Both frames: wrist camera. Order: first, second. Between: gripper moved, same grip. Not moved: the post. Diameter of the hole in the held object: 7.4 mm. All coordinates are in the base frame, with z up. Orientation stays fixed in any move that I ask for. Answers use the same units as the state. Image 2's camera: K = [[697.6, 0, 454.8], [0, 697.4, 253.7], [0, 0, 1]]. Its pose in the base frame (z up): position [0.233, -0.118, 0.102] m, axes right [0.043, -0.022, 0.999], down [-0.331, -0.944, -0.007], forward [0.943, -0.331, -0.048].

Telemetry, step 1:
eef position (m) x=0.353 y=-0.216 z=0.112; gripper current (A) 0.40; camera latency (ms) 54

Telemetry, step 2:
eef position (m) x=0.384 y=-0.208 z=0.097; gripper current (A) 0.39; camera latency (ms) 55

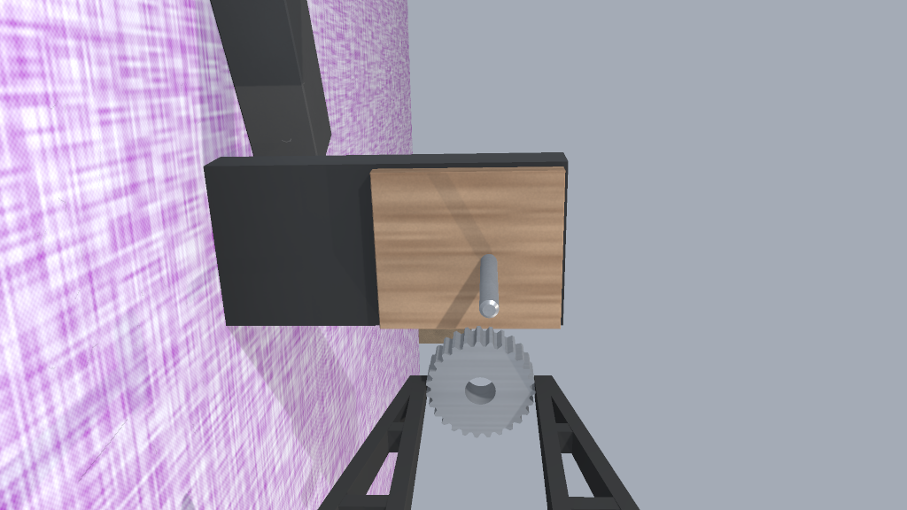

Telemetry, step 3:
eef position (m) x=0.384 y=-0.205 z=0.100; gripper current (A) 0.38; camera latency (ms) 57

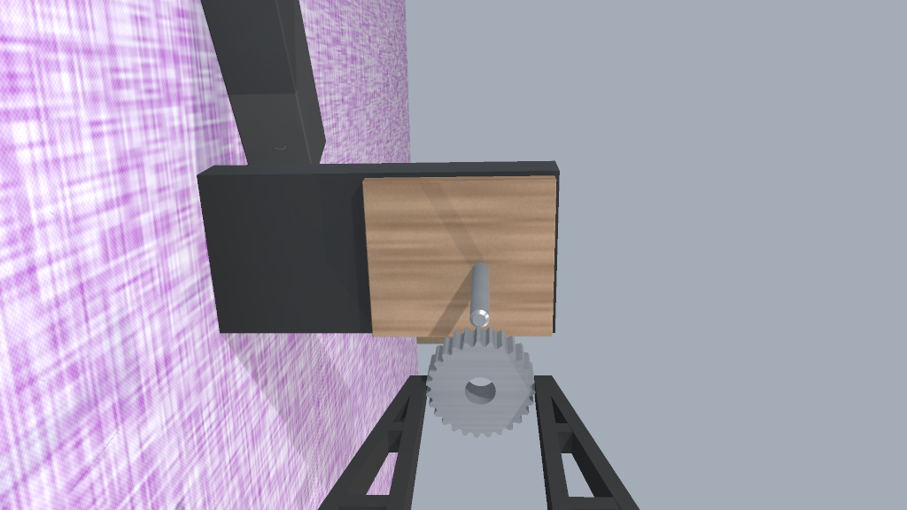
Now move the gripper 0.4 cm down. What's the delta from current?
x=0.000 y=0.000 z=-0.004

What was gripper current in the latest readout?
0.38 A

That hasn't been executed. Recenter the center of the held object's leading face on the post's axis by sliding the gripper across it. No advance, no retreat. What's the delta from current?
x=0.000 y=0.000 z=-0.001
